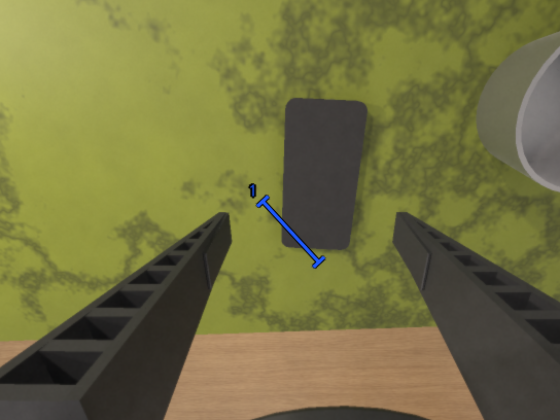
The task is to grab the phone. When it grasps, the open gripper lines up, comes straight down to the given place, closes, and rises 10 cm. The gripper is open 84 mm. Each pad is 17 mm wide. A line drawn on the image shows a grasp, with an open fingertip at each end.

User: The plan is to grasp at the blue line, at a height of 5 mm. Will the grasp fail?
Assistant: Yes.
